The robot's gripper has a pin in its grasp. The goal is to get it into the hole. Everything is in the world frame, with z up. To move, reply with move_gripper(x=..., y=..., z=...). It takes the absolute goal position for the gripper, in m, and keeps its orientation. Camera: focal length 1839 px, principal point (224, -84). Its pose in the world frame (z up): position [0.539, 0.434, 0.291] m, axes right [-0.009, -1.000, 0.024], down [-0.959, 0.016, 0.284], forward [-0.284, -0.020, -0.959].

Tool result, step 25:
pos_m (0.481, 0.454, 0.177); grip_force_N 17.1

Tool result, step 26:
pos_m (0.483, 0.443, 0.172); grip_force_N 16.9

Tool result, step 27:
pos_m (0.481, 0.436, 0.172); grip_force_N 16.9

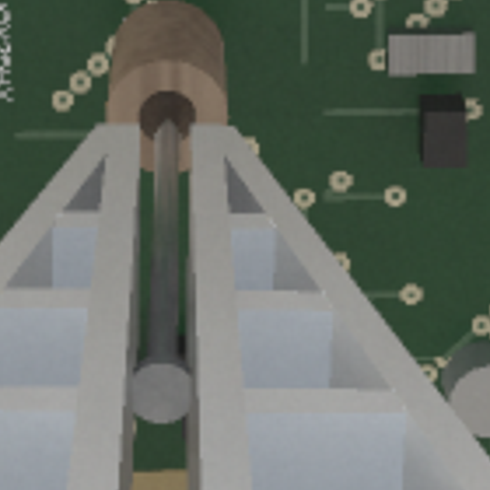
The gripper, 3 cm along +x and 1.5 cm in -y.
move_gripper(x=0.511, y=0.421, z=0.172)

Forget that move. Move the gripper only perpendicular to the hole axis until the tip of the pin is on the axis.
move_gripper(x=0.481, y=0.436, z=0.172)

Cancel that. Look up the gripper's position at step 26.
(0.483, 0.443, 0.172)
